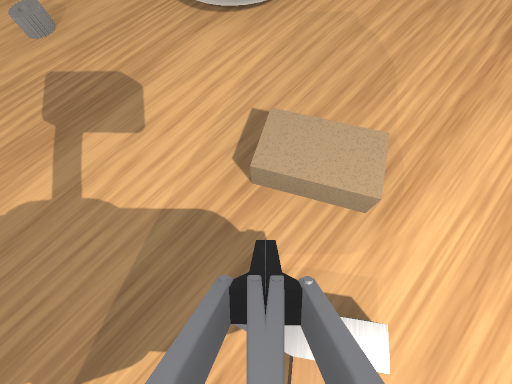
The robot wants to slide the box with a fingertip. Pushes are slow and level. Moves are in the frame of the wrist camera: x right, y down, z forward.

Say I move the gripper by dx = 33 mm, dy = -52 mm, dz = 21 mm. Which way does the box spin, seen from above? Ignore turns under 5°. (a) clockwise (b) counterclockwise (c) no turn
c

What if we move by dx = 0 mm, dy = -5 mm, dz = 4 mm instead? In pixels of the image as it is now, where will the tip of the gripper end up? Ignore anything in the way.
(265, 245)

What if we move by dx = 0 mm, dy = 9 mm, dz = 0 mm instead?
(265, 267)
